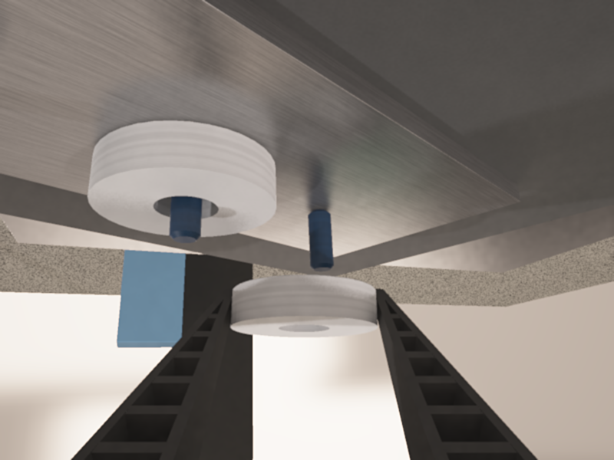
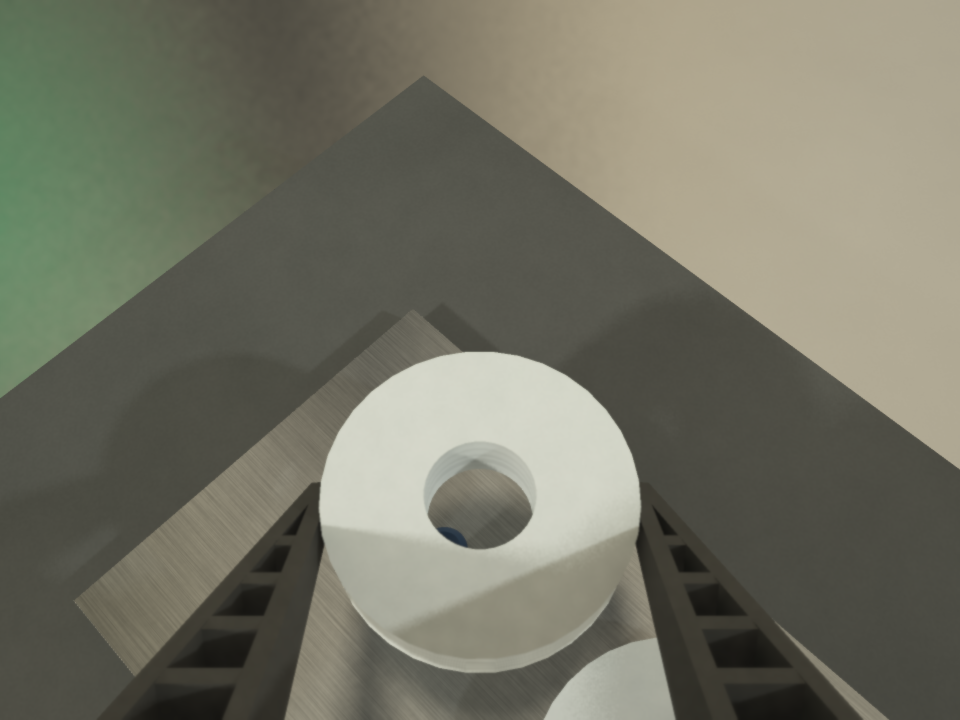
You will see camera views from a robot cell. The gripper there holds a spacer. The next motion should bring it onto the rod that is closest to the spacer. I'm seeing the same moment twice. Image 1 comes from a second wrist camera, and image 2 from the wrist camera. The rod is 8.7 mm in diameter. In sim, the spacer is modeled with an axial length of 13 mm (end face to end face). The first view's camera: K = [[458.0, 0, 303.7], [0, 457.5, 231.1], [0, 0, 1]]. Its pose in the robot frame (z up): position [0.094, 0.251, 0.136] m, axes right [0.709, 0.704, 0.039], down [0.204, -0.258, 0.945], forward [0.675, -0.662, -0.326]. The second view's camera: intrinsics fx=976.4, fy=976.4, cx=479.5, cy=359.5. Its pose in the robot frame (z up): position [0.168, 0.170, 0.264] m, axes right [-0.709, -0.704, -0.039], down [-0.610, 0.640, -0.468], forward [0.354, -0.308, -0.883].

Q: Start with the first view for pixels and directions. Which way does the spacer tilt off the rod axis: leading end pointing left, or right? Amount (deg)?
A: 2° right

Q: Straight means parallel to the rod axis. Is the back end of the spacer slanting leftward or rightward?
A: It slants leftward.

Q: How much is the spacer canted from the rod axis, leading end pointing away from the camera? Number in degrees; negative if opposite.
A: +1

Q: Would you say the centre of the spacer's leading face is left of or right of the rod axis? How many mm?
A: 6.9 mm left

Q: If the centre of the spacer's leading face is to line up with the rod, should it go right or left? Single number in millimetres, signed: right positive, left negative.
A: +6.9

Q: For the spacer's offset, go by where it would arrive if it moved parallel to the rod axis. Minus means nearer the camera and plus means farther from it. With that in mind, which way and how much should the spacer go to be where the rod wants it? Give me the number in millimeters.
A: -2.6 mm

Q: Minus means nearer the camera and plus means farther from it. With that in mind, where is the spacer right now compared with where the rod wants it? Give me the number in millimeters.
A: +2.6 mm
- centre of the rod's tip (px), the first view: [322, 269]
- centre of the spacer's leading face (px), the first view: [304, 292]
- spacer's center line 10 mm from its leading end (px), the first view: [304, 320]
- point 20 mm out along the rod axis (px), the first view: [325, 325]
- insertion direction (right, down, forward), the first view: [-0.04, -0.94, 0.33]
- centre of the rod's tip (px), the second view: [443, 548]
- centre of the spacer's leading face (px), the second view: [479, 518]
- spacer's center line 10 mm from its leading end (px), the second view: [479, 499]
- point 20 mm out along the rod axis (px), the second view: [434, 510]
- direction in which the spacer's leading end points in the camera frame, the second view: [0.00, 0.45, 0.89]
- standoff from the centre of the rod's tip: 7.6 mm
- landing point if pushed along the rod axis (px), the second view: [481, 532]
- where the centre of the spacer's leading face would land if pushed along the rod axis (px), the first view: [303, 272]

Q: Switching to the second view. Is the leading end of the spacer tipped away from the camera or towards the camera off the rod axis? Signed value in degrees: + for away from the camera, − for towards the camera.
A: +2
